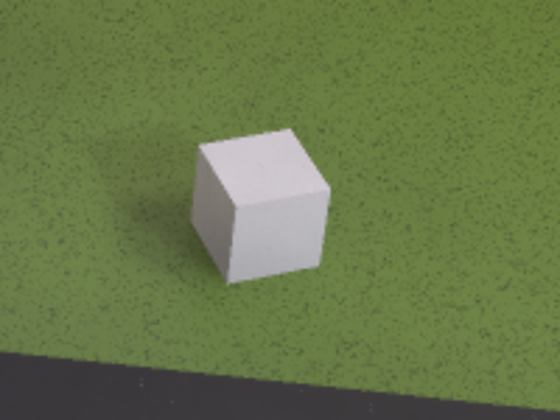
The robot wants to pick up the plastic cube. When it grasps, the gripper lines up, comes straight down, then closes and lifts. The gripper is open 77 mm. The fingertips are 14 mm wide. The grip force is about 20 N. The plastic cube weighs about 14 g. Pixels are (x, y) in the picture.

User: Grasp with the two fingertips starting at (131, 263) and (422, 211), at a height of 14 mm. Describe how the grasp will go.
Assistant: It's held firmly, and lifts cleanly.
